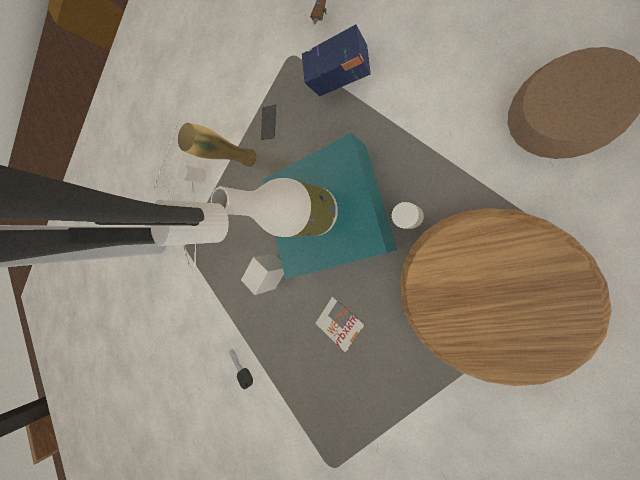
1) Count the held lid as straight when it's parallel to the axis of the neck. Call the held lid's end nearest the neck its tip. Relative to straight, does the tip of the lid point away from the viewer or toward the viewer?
toward
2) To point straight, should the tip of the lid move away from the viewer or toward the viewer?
away
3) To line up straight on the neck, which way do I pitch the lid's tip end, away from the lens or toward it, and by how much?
Away from the lens, 7.2°
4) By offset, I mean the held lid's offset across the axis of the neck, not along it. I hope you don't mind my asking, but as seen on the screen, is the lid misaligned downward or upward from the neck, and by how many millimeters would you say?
Downward, 12 mm
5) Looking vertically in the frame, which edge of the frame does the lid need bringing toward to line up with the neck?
The top edge
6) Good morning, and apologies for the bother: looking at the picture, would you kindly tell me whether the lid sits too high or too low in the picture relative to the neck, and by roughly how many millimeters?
Too low, by 12 mm
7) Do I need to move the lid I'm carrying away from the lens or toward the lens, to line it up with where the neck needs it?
I need to move it away from the lens.
